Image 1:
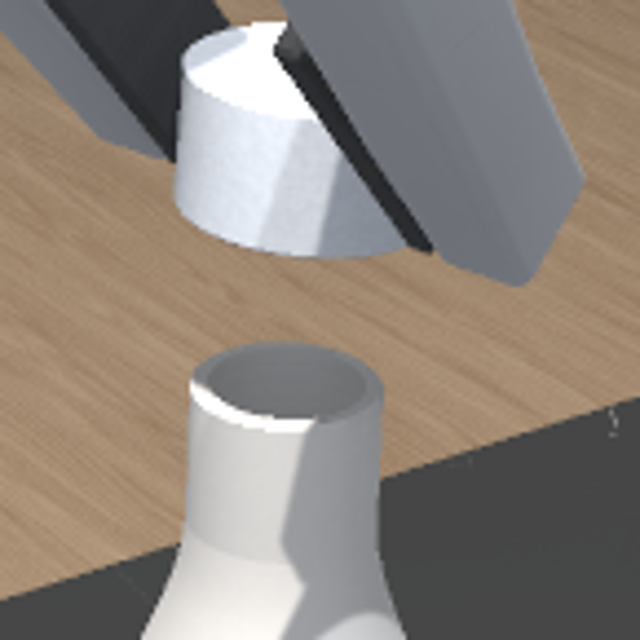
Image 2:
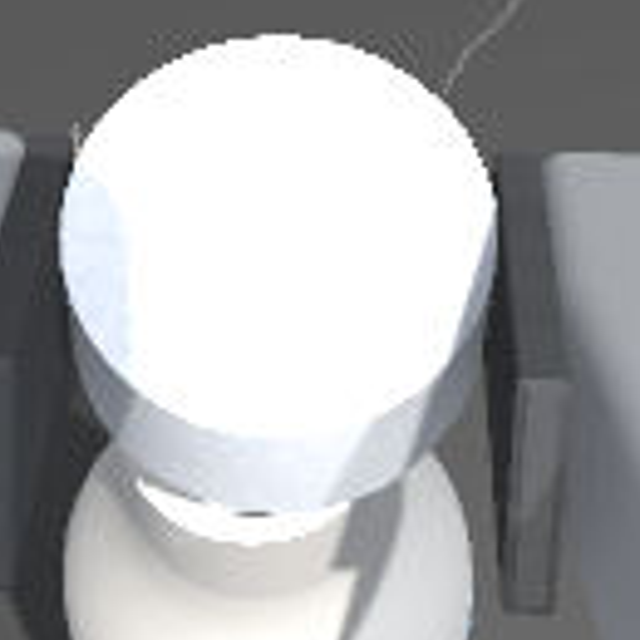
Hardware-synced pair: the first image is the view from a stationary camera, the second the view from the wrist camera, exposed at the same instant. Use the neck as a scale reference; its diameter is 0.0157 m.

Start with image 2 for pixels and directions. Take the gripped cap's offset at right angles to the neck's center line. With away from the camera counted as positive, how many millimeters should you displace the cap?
1.0 mm
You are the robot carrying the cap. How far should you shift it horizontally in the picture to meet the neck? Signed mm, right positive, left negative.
-1.7 mm
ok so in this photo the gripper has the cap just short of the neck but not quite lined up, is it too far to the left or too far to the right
too far to the right
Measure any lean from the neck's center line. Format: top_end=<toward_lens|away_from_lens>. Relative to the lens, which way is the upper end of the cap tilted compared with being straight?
top_end=away_from_lens
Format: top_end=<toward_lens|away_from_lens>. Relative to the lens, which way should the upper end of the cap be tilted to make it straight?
top_end=toward_lens
